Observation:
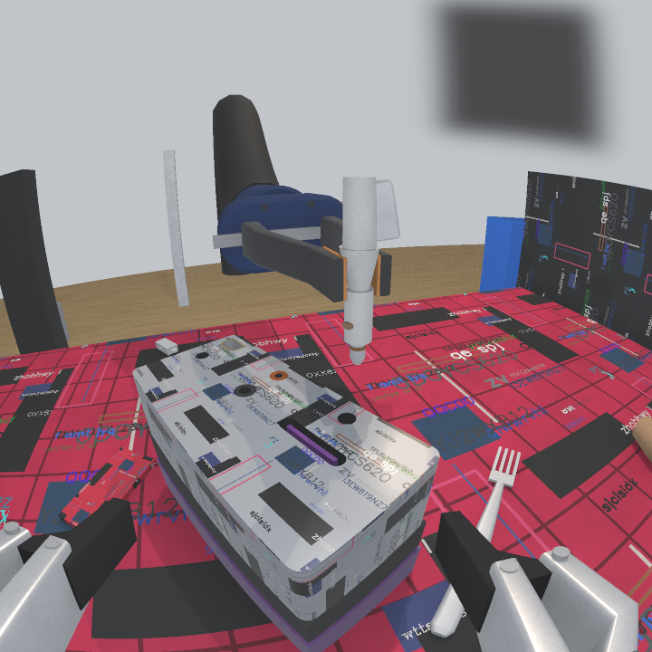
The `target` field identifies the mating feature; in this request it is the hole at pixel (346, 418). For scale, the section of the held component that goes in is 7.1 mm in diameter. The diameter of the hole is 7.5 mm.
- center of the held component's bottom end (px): (357, 362)
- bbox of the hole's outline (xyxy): [337, 413, 355, 424]
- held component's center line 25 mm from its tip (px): (358, 312)
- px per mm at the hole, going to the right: 2.4
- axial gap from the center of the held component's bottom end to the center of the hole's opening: 11.6 mm
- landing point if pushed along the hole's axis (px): (356, 383)
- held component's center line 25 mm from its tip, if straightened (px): (358, 312)
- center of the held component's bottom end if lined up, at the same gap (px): (347, 395)

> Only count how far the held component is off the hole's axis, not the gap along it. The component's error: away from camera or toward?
Away from the camera.

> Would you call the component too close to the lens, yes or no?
No

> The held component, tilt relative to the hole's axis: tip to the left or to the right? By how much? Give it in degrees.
0°
